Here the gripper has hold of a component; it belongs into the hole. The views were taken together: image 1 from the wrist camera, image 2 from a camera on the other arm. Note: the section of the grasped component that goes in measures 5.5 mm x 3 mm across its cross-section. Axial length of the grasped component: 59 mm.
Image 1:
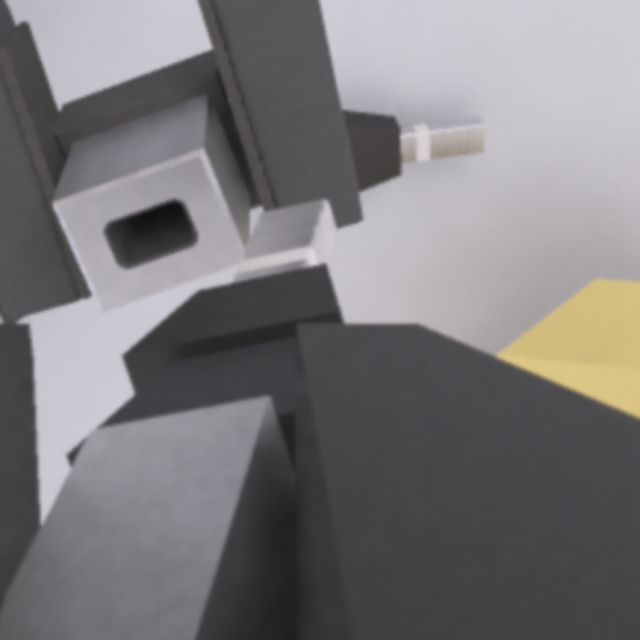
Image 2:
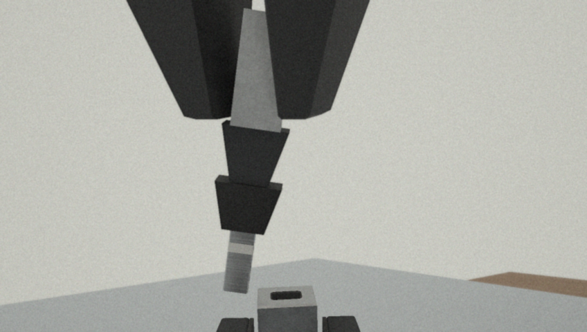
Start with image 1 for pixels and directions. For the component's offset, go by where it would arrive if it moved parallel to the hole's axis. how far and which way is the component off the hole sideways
11 mm right
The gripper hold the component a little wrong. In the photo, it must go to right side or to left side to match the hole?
Left side
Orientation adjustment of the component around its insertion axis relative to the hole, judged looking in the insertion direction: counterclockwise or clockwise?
counterclockwise
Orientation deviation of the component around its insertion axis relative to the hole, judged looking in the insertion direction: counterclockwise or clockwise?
clockwise
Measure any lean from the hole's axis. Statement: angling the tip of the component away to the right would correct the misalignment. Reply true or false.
false
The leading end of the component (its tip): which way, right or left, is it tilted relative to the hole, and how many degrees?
Right, 10°
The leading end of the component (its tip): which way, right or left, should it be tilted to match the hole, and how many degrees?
Left, 10°
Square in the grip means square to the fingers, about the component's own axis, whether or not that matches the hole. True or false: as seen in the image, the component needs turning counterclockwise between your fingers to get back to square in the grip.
False
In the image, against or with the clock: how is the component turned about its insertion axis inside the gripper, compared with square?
against the clock
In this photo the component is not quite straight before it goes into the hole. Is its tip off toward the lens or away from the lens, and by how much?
Toward the lens, 2°
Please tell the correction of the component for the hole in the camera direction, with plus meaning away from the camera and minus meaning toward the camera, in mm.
+2 mm
